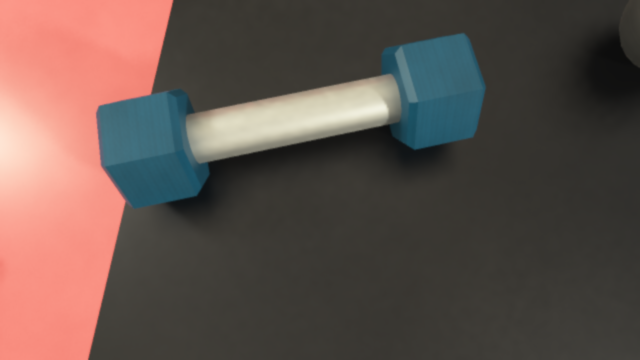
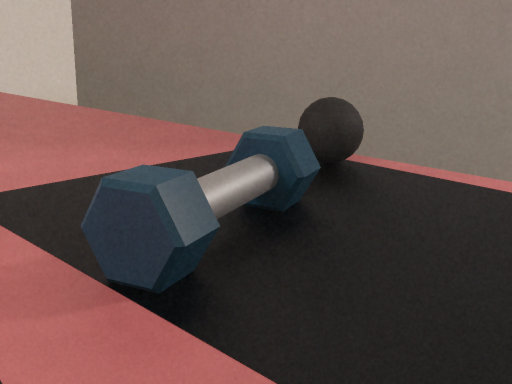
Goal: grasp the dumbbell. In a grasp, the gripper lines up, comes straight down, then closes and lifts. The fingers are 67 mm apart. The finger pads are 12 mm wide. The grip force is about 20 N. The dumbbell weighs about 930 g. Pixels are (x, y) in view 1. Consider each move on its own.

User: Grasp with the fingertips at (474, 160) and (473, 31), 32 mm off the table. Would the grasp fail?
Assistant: Yes

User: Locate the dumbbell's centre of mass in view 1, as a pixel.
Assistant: (295, 118)

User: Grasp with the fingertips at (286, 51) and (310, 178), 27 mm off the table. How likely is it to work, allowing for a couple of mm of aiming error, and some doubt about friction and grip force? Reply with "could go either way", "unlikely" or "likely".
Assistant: could go either way
